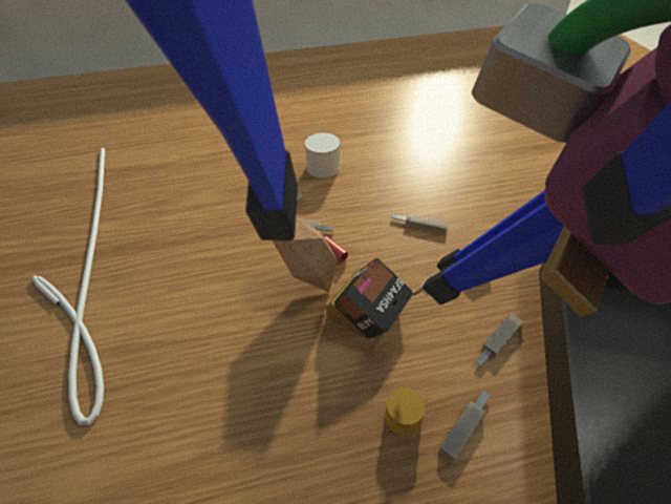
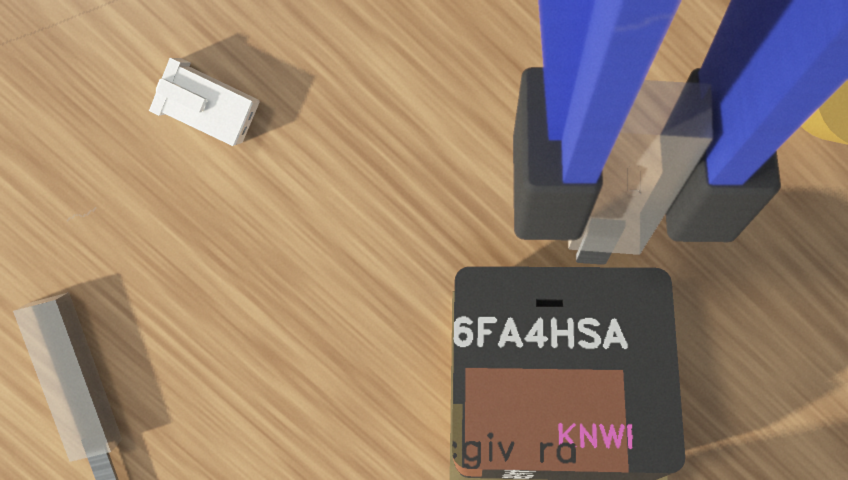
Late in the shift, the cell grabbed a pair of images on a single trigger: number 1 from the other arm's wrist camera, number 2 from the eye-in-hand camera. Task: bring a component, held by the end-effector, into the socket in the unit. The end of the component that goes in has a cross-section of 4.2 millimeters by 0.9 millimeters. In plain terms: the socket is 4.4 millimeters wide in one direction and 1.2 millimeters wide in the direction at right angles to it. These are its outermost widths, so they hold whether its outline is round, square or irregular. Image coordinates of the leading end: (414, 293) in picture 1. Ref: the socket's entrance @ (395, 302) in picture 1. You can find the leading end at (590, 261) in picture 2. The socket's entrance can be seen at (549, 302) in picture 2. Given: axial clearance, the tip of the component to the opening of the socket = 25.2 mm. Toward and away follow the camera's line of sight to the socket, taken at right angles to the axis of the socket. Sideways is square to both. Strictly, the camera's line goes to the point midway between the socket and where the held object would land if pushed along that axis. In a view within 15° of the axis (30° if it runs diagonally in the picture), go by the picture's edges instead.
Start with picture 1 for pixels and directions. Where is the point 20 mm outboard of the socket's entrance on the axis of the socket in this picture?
(413, 293)

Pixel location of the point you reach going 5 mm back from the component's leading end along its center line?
(418, 290)

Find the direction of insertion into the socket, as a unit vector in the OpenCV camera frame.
[-0.42, 0.40, 0.82]

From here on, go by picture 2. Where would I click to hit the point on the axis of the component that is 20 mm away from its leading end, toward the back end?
(615, 207)

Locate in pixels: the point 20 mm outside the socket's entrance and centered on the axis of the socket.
(561, 265)

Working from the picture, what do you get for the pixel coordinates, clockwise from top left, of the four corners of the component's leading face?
(578, 257), (602, 259), (602, 264), (577, 262)

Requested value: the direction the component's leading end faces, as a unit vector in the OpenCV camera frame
[0.03, 0.34, 0.94]

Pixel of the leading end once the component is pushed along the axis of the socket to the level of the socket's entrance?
(571, 308)

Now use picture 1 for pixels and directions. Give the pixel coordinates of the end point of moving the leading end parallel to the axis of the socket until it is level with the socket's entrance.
(391, 305)

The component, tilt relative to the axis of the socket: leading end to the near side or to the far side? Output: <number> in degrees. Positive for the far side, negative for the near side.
1.1

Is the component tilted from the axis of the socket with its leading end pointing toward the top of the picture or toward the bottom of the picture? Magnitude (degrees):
0.4° up

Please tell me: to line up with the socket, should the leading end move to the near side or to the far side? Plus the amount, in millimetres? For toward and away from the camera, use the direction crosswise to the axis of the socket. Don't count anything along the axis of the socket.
4 mm to the far side

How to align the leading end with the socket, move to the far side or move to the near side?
Far side

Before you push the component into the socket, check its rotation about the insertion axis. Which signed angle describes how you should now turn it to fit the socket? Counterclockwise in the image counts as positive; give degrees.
+3.7°

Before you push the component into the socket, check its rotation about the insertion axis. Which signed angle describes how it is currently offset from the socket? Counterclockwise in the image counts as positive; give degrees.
-3.7°
